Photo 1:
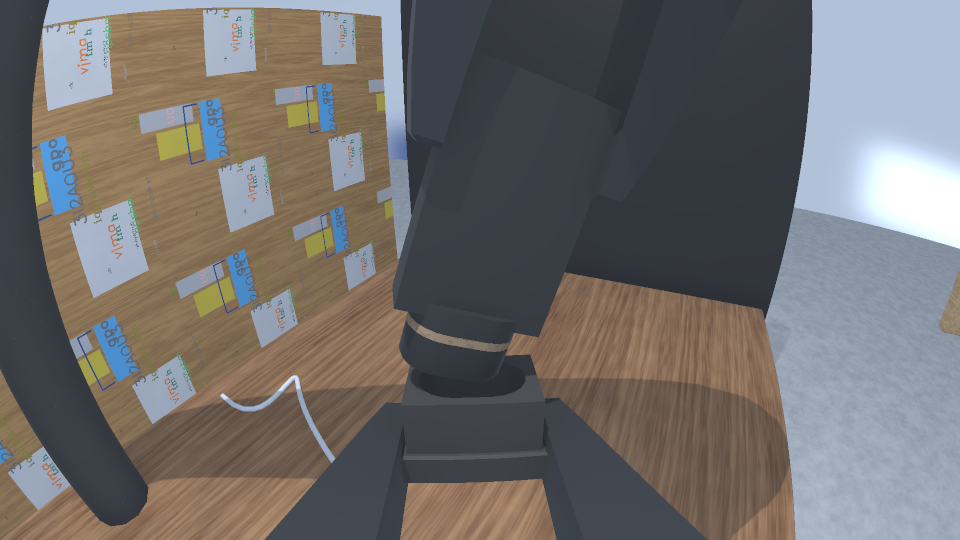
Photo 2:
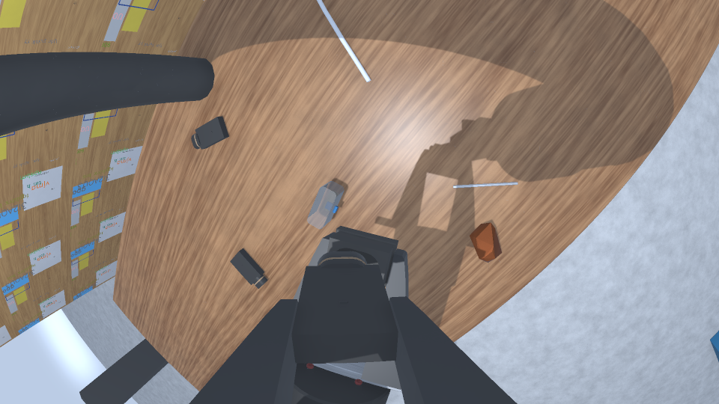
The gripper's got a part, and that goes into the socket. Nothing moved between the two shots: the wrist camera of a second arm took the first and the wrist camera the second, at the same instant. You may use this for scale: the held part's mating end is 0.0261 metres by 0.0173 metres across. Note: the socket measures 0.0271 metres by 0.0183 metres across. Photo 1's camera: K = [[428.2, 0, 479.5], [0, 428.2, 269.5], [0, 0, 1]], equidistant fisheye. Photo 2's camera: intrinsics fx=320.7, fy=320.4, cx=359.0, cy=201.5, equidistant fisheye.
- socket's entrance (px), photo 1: [472, 378]
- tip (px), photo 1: [448, 360]
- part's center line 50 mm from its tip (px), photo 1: [514, 163]
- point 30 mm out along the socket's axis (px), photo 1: [469, 262]
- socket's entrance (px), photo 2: [354, 266]
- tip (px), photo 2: [342, 265]
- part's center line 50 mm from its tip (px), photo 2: [344, 318]
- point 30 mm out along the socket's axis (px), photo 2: [337, 287]
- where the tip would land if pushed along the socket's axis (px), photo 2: [344, 262]
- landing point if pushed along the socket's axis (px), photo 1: [449, 377]

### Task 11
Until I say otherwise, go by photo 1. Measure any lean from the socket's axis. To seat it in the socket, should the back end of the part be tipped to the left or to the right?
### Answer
left

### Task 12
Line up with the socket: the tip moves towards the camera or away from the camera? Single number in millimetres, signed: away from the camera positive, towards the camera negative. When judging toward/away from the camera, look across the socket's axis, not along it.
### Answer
-0.6

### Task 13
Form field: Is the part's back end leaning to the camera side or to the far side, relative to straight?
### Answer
The back end leans 2.5° to the camera side.

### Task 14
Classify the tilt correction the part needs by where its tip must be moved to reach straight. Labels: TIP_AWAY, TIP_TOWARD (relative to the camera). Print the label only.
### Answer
TIP_TOWARD

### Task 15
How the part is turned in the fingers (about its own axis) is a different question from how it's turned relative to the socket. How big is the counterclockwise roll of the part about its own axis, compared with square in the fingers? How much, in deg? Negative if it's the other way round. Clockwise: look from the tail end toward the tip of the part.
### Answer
0.0

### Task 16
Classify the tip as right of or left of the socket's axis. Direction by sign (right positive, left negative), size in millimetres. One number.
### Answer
-5.6

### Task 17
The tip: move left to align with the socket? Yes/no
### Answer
no

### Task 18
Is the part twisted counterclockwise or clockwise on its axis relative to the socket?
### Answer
counterclockwise

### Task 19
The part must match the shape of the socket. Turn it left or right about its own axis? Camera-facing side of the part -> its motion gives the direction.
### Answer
left
